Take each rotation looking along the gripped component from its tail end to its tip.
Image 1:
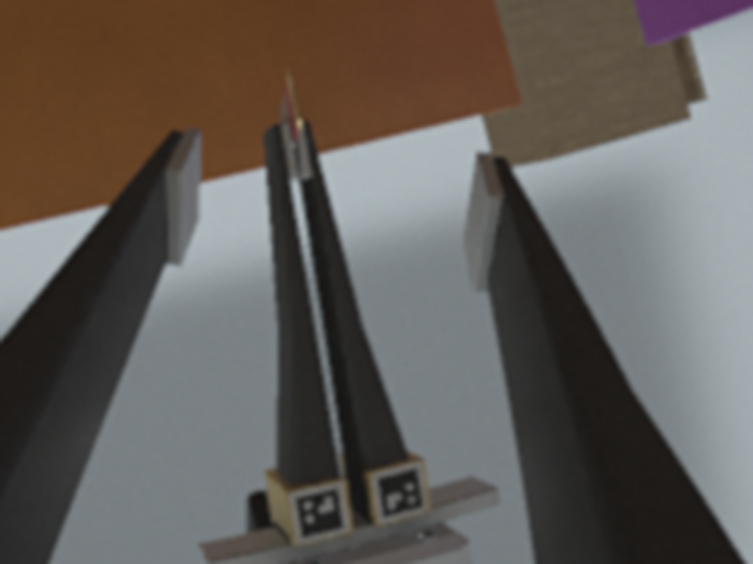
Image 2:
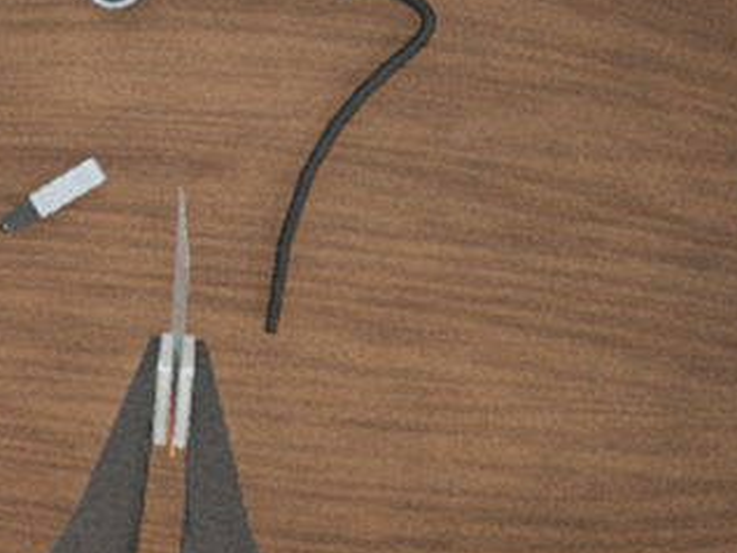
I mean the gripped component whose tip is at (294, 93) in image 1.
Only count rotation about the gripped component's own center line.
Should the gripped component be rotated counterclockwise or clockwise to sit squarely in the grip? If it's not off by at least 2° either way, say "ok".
clockwise
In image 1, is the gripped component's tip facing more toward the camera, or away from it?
toward
